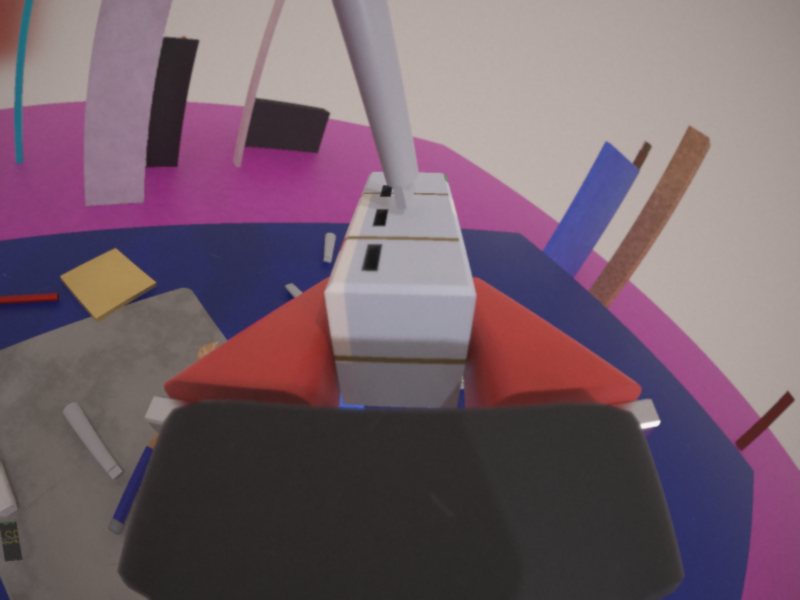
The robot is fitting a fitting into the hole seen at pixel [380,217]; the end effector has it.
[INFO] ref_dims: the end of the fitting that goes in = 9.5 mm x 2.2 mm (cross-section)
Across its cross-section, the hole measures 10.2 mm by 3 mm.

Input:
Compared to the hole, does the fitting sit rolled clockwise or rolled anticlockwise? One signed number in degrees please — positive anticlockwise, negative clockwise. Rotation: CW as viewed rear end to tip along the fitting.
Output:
-13

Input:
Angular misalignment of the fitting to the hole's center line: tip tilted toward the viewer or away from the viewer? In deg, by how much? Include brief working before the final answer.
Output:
If it were straight, the fitting would be seen about 70° from end-on
It's seen about 63° from end-on
Its rear end leans 70 - 63 = 7° toward the viewer, so its tip points away from the viewer
So: 7° away

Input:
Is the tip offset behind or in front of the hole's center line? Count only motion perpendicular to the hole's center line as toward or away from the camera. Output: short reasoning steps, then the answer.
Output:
Tip at (407, 198), hole at (380, 217)
Gap along the axis ≈ 2.9 mm
Pushed straight in, it lands at (407, 209)
Its miss has a component of 7.1 px away from the viewer
Scale that way ≈ 1.62 px/mm
Offset = 7.1 / 1.62 = 4.4 mm
So: behind

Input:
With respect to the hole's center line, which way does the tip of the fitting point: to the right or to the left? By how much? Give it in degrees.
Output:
12° right

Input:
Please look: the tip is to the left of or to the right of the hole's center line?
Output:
right

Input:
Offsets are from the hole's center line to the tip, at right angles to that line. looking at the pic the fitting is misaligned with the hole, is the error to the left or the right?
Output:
to the right

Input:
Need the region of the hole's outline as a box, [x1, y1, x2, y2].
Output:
[372, 208, 388, 226]

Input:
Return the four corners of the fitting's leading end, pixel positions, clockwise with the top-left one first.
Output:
(407, 190), (415, 189), (406, 208), (398, 208)

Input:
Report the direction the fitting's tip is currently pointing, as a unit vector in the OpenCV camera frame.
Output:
[0.20, 0.71, 0.67]

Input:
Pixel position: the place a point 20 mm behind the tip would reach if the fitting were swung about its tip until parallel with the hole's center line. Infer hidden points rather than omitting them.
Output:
(407, 115)

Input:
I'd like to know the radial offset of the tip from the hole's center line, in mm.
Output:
7.6
